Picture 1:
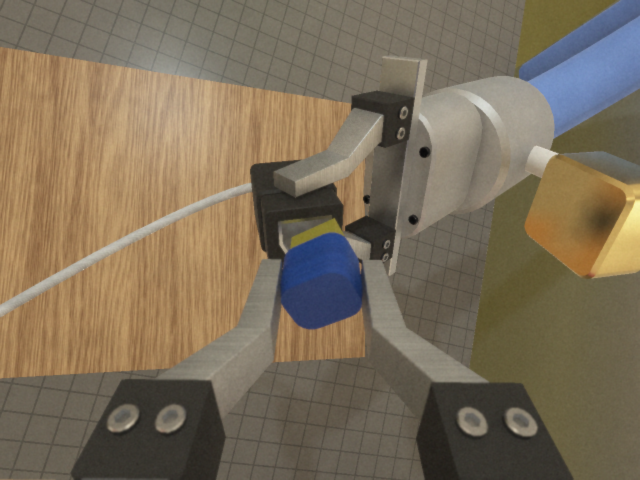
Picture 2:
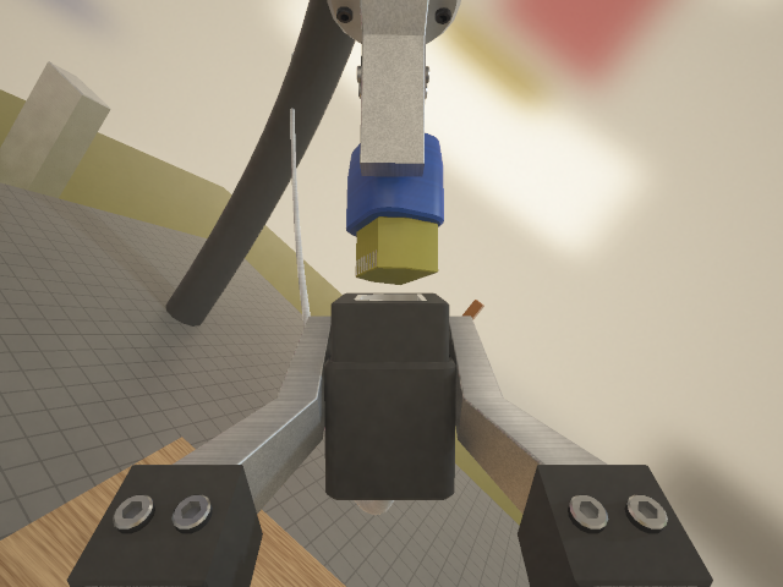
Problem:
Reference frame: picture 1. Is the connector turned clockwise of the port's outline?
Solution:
No.

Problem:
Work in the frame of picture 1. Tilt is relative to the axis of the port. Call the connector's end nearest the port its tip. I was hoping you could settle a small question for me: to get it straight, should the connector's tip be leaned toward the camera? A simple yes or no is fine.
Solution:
Yes

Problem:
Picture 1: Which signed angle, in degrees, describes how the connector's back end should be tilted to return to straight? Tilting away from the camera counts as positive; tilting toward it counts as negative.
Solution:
+5.5°

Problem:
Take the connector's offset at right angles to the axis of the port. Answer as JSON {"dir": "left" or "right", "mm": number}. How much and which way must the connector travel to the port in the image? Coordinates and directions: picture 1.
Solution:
{"dir": "left", "mm": 4.6}

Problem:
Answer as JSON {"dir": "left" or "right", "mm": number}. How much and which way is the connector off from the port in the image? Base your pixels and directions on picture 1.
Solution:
{"dir": "right", "mm": 4.6}

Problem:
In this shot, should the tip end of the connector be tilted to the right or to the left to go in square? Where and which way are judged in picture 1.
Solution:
It should be tilted to the left.

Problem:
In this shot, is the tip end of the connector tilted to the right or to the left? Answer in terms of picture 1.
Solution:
It's tilted to the right.

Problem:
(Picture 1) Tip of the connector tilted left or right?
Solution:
Right
